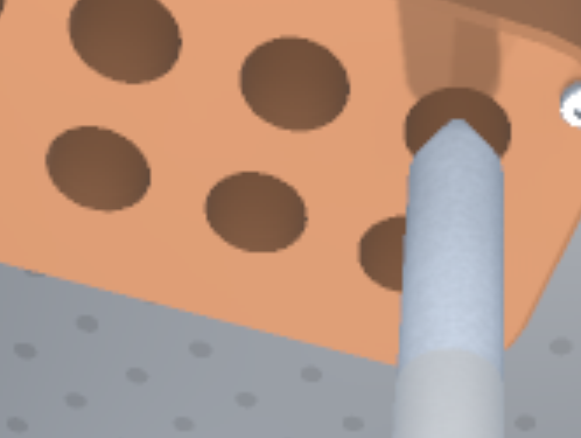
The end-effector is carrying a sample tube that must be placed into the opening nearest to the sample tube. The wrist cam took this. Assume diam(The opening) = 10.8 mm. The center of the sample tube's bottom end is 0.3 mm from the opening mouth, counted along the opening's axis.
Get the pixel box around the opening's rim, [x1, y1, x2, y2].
[403, 87, 511, 176]
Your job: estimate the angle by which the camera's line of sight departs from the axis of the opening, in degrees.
37.9
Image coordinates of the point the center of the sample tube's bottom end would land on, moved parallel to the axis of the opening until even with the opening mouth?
(457, 127)
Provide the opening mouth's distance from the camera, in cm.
18.3 cm
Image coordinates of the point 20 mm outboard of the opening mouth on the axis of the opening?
(449, 271)
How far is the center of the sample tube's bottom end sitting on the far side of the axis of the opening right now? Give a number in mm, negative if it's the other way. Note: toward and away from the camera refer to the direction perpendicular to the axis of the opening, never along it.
-1
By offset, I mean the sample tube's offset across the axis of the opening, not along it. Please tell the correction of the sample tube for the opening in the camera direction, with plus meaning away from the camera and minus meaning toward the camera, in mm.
+1 mm
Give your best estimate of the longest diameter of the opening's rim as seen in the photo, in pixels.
108
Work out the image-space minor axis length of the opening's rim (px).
89
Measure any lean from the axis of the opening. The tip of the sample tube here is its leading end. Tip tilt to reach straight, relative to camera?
5.7° toward the camera.
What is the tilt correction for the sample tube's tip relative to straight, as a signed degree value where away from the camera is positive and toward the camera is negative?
-5.7°
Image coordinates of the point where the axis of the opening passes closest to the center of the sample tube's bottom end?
(457, 134)
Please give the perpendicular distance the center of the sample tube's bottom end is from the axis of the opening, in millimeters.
1
